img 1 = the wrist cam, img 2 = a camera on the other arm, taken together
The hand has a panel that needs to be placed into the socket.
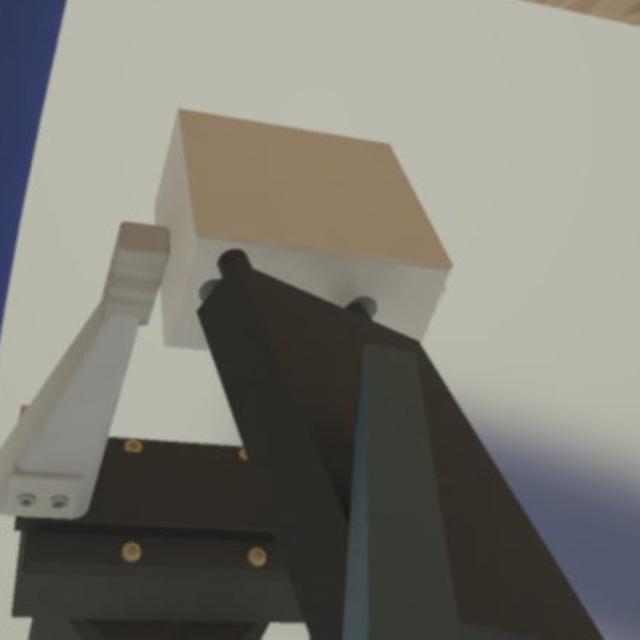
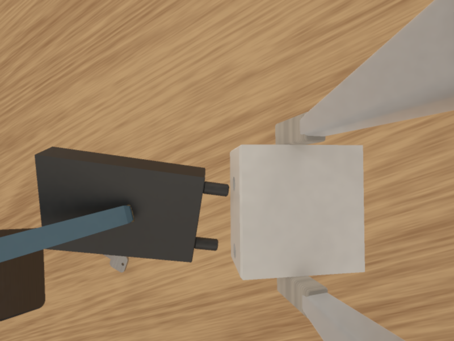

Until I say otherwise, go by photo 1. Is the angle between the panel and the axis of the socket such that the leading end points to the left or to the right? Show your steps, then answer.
Leading end at [294, 286]
50 mm back along its center line: [392, 484]
If it were straight, that would be at [348, 485]
The difference has a component of 43.1 px to the right
At about 6.58 px/mm, that's 43.1 / 6.58 = 6.6 mm
Its tail end leans asin(6.6 / 50) = 8° that way, so its leading end points to the left
So: left
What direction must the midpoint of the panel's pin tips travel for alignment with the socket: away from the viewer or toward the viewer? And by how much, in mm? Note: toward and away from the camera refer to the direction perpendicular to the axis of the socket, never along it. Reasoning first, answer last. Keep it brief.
Photo 1: leading end at [294, 286], socket at [290, 301]
Photo 2: leading end at [222, 218], socket at [234, 217]
Let g be the gap along the axis, d the offset away from photo 1's camera, and s the offset to the right in photo 1
s ≈ 1.5 mm
In photo 1 it looks -2.5 mm out along the axis: 0.62 g + 0.78 d = -2.5
In photo 2 it looks 5.7 mm out along the axis: 0.99 g - 0.15 d + 0.05 s = 5.7
Solving: g = 4.6 mm, d = -6.9 mm
So: 6.9 mm away
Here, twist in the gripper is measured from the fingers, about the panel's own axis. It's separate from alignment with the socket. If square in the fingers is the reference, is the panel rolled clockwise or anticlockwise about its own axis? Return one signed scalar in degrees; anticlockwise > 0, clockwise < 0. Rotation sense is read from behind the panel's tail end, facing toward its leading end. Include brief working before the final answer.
Across its leading end, its midline runs from [285, 297] to [302, 276]
Square in the fingers, that would run from [291, 298] to [296, 275]
So it's rolled about 28° clockwise
So: -28
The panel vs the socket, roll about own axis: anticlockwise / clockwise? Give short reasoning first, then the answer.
Across its leading end, its midline runs from [285, 297] to [302, 276]
Matched to the socket, that would run from [290, 298] to [298, 275]
So it's rolled about 22° clockwise
So: clockwise
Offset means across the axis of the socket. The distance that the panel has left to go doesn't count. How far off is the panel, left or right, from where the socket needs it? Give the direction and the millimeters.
1.5 mm right
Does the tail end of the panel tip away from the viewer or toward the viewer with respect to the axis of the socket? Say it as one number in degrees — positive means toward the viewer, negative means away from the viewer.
-4
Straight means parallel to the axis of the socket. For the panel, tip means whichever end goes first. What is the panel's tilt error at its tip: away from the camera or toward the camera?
The tip is off by 4° toward the camera.
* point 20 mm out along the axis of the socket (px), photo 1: [307, 367]
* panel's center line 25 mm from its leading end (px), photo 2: [171, 213]
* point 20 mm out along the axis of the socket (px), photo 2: [190, 218]
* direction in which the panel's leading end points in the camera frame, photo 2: [0.98, 0.14, 0.12]
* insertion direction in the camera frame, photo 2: [0.99, -0.01, 0.13]
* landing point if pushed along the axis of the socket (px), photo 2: [232, 218]
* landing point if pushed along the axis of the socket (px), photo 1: [290, 272]
